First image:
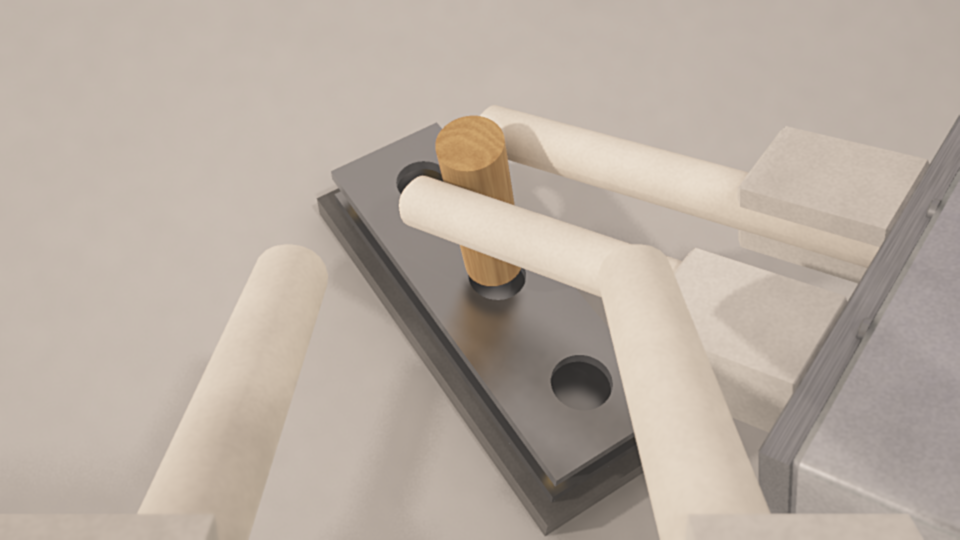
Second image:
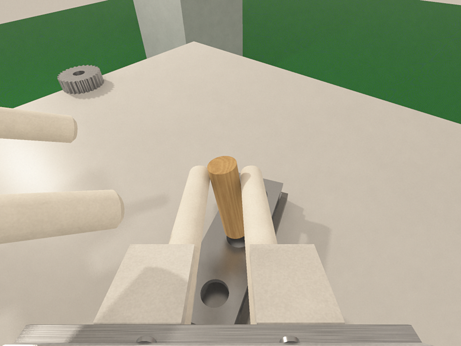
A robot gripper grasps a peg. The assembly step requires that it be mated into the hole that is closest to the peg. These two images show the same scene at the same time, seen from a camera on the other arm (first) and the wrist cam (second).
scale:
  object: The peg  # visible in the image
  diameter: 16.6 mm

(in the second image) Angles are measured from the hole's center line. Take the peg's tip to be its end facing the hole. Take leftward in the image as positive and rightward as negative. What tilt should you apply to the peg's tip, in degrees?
7°

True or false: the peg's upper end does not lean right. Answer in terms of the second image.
true

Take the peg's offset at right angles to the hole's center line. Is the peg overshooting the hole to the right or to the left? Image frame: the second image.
left

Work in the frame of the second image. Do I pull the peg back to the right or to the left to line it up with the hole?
right

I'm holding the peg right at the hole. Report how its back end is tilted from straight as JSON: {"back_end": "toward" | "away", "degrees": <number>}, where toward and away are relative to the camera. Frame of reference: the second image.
{"back_end": "away", "degrees": 4}

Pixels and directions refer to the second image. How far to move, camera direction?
0.7 mm toward the camera.

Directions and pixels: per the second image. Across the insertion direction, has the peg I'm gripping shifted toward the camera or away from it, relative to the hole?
It has shifted away from the camera.
